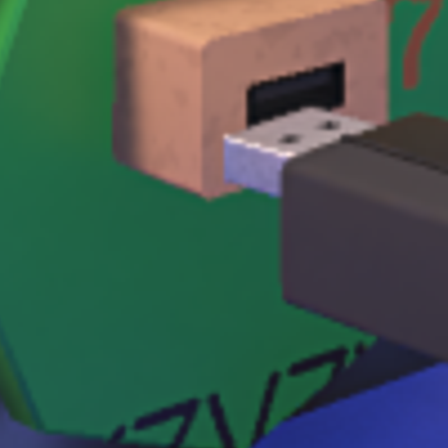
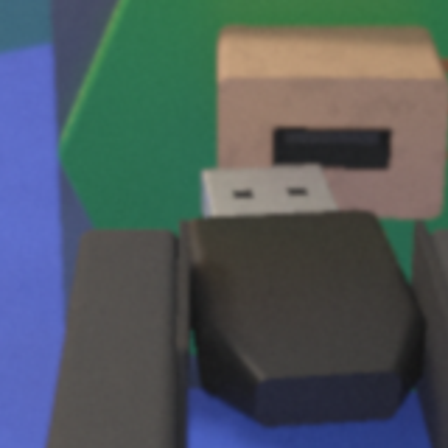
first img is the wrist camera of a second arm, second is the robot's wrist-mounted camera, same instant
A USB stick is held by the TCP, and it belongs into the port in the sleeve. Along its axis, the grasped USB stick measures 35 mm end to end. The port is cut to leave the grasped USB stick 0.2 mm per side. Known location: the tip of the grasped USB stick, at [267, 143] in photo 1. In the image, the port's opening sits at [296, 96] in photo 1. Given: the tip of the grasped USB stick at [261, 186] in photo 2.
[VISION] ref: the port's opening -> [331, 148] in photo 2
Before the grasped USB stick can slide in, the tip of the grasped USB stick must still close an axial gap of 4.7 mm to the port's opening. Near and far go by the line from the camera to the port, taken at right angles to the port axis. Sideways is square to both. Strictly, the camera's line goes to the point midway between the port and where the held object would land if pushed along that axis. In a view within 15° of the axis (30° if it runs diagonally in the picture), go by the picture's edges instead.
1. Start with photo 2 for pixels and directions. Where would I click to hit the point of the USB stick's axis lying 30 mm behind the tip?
[315, 359]
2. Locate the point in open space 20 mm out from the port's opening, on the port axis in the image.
[348, 247]
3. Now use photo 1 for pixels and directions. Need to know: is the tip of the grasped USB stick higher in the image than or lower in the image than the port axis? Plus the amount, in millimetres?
lower, 5.2 mm
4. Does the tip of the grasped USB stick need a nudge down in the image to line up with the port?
no
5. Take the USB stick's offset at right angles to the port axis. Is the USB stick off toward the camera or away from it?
toward
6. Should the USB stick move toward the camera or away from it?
away
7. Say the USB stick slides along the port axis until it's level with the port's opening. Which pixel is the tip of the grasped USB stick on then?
[237, 132]
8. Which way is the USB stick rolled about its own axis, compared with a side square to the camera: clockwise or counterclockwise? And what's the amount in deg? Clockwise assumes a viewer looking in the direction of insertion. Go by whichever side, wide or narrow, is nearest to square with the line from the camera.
counterclockwise, 25°
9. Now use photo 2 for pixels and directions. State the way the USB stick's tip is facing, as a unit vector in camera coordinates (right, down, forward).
[-0.10, -0.35, 0.93]
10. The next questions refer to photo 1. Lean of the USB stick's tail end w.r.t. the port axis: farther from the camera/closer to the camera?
farther
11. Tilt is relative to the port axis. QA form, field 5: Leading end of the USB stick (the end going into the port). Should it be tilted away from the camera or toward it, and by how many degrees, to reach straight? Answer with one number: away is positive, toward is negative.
6°
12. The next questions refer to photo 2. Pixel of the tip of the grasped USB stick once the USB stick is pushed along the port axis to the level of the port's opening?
[260, 165]
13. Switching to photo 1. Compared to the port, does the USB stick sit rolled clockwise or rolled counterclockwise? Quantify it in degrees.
0°
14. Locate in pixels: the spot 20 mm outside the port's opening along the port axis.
[429, 143]
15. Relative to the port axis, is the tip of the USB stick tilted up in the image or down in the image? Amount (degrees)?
down, 4°
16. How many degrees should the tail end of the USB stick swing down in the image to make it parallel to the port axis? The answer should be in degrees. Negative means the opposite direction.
4
